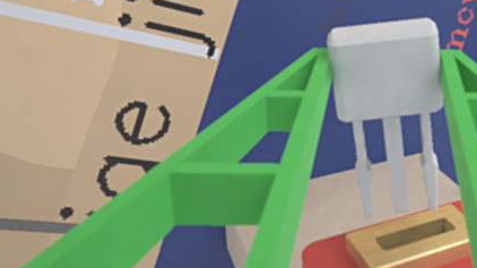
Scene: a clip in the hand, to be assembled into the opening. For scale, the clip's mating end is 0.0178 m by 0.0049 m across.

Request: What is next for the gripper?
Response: Swing the clip's back end 5 deg right and 8 deg away from the camera, pivoting on its leading end. Twist it 23 deg counterclockwise, as seen from its back end. Shift the clip 3 mm right and 1 mm towards the camera. Then guide it straight in.

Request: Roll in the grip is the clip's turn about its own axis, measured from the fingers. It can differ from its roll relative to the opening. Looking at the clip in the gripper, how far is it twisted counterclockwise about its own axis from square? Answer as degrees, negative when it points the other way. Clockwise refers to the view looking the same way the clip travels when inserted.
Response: 4
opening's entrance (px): (415,233)
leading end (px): (400,206)
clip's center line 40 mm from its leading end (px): (383,44)
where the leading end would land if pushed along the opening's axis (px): (400,229)
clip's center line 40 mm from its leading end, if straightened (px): (400,34)
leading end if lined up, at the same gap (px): (416,210)
